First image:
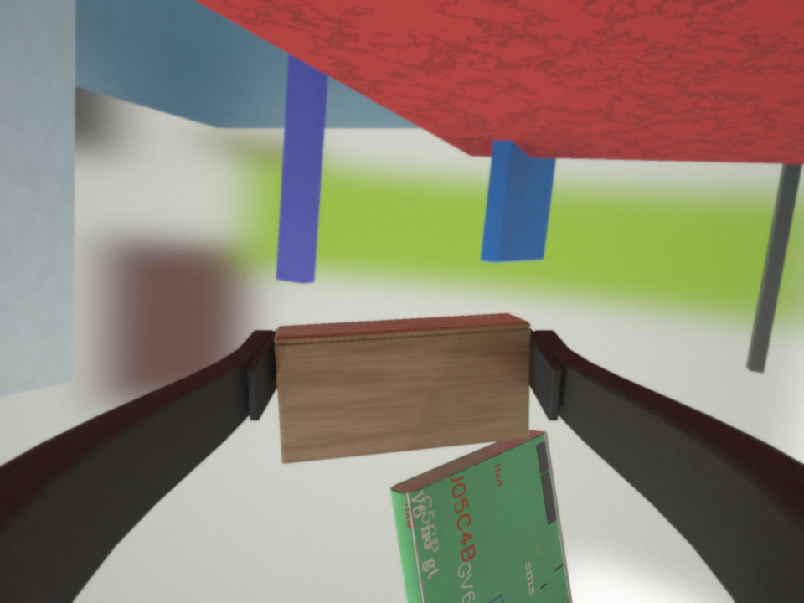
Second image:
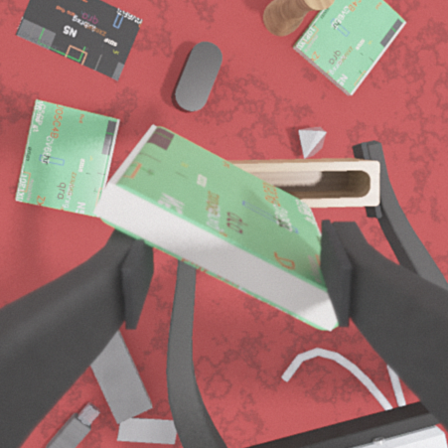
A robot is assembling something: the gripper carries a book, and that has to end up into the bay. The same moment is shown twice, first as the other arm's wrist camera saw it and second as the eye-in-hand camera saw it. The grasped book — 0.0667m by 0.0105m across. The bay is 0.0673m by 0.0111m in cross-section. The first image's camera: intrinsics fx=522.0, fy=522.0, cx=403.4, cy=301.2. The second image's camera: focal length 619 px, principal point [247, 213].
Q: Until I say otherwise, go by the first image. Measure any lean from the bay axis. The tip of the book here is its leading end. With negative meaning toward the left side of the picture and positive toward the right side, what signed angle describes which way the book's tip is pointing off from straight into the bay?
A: -8°

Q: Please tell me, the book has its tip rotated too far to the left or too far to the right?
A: Too far to the left.

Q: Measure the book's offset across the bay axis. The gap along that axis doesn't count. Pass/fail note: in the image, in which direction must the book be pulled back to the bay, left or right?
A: Left

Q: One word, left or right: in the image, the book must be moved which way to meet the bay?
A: left

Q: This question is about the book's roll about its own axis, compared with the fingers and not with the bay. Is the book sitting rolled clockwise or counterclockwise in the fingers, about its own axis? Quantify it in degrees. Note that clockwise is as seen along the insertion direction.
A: Clockwise, 29°

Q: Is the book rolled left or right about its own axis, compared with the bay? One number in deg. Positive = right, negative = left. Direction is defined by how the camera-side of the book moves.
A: 29

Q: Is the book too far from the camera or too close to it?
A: Too far from the camera, by 10.1 mm.

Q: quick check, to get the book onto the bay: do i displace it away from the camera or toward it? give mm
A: toward the camera, 10.1 mm

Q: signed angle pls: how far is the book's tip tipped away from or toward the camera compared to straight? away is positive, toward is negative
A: +9°

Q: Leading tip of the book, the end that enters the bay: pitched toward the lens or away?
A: Away
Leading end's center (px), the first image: [475, 457]
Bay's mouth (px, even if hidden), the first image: [405, 438]
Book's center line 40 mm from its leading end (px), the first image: [493, 579]
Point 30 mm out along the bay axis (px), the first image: [407, 529]
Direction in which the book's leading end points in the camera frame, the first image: [-0.15, -0.99, 0.01]
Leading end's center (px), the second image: [229, 178]
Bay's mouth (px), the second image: [287, 185]
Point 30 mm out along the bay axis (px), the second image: [302, 192]
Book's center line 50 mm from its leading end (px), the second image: [227, 220]
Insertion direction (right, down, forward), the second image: [-0.11, -0.12, 0.99]
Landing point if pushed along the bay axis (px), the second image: [226, 176]
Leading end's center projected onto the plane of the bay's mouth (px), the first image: [475, 426]

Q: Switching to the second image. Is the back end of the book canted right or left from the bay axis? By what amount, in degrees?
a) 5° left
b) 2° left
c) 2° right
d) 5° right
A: a

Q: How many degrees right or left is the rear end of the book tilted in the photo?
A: 5° left.

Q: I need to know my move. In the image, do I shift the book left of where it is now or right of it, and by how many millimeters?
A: Right of it, 23.7 mm

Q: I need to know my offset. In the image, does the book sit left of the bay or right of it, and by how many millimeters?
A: Left of it, 23.7 mm
